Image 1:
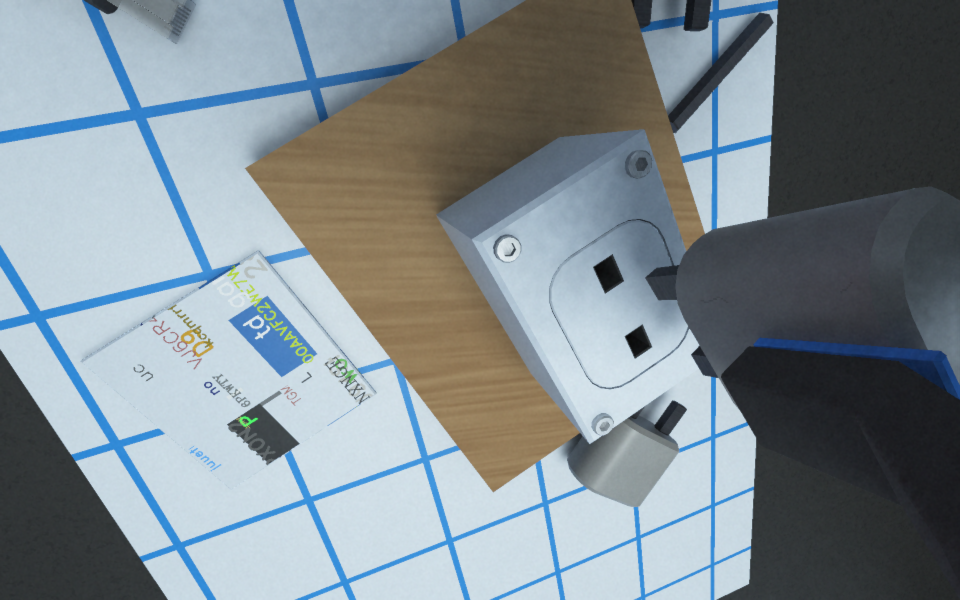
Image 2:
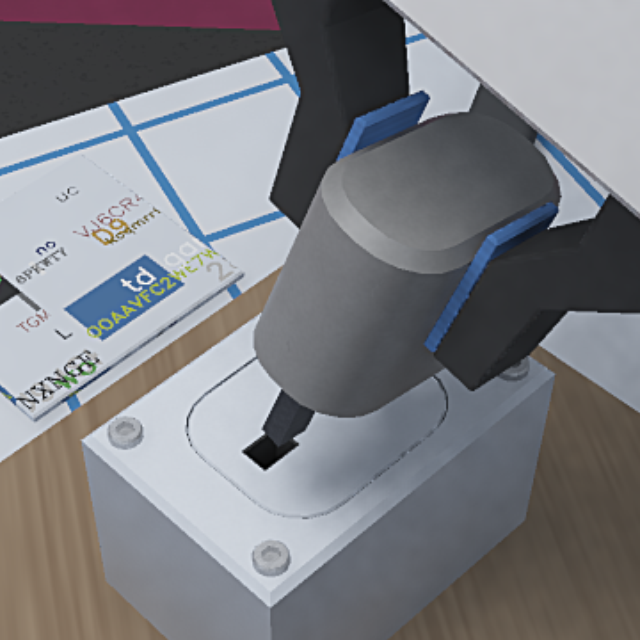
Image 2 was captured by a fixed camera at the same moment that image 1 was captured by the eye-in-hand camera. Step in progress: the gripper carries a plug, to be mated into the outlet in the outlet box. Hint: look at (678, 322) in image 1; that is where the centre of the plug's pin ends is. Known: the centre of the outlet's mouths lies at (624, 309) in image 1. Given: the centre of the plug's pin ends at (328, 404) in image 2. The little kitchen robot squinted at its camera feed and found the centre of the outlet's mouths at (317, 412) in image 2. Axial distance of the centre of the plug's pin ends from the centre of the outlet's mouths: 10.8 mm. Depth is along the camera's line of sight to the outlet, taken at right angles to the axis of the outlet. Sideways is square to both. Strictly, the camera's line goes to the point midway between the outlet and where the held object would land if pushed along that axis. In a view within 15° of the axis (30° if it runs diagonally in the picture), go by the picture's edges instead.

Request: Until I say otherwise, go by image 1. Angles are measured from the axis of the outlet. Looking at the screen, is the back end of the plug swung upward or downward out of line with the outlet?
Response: upward

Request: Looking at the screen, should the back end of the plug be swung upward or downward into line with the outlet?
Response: downward

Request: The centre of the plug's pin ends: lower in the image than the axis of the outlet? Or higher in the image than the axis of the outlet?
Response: higher

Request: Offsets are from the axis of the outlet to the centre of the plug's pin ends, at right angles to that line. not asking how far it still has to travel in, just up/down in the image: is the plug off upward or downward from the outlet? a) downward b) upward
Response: b

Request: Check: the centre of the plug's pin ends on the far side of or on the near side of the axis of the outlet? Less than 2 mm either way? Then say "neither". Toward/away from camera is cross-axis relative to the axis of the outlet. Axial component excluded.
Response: far side

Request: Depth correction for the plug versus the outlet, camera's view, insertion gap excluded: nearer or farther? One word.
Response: nearer
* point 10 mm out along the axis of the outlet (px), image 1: (649, 323)
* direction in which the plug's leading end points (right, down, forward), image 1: [-0.32, 0.01, 0.95]
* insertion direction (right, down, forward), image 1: [-0.27, -0.30, 0.91]
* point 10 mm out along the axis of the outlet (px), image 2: (318, 373)
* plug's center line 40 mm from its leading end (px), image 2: (423, 228)
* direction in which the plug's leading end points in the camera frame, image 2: [-0.27, 0.61, 0.75]
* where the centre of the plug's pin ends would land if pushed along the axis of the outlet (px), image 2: (327, 445)
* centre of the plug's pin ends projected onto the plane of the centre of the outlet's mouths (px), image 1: (649, 307)

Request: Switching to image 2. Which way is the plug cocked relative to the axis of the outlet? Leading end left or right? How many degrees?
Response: left, 18°

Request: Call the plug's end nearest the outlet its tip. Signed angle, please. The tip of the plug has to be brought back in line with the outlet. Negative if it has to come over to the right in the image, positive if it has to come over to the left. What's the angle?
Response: -18°
